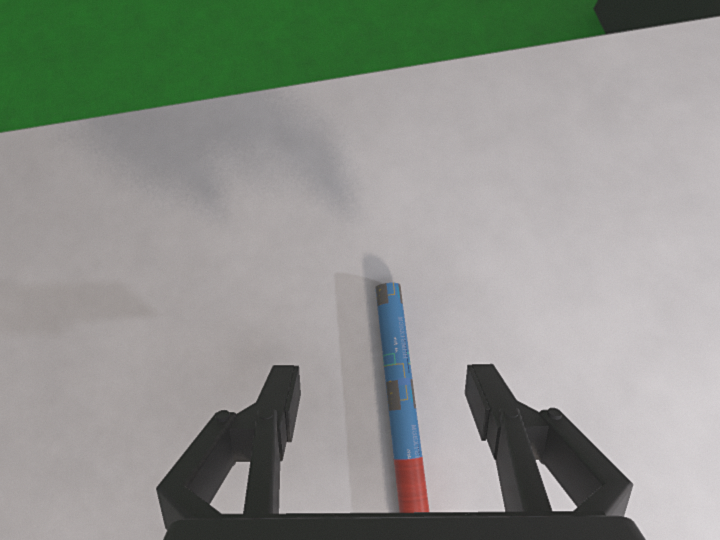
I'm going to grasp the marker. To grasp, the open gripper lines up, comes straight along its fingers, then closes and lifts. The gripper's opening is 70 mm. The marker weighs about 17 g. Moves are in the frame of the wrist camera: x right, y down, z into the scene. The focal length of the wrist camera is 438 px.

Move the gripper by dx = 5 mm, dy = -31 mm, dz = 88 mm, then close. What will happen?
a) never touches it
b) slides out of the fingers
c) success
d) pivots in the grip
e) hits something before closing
c

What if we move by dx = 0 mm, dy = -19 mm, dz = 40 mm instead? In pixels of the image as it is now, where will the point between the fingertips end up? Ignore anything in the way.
(378, 322)

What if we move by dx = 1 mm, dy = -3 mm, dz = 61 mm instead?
(379, 346)

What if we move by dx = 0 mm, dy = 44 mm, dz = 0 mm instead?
(382, 484)

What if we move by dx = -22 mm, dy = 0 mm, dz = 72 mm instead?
(339, 348)

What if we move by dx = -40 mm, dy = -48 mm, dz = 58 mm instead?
(304, 267)

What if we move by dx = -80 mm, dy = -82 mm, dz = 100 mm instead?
(252, 215)

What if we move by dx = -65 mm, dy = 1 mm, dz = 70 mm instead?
(265, 351)
